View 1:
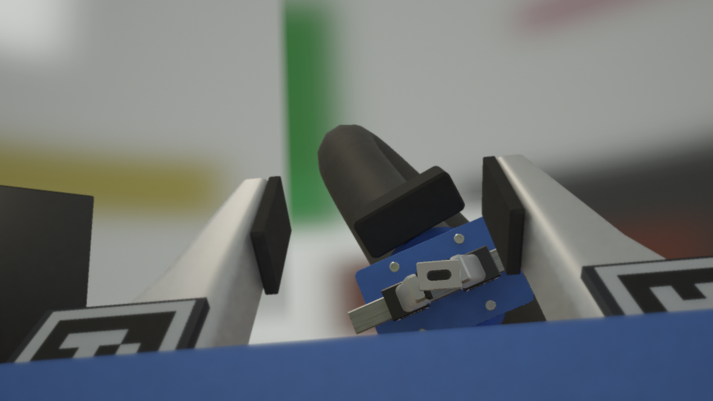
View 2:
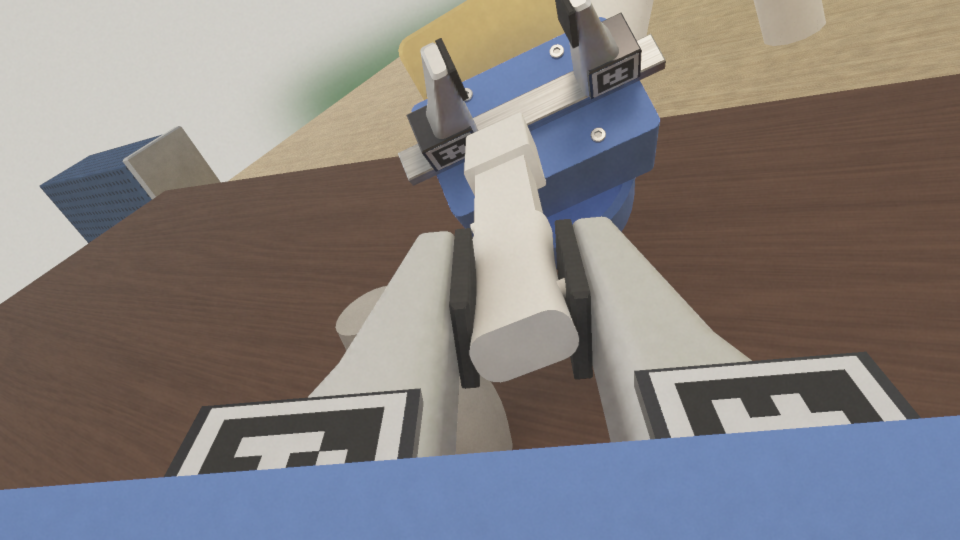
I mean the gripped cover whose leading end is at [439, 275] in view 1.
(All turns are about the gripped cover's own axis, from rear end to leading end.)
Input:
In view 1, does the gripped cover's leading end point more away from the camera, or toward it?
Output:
toward
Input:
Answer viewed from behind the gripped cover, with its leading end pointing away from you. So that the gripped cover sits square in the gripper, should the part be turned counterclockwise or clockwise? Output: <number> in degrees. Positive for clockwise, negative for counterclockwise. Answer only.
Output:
19
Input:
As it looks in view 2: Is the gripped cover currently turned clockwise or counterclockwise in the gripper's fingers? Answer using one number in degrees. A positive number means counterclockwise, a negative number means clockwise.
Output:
19
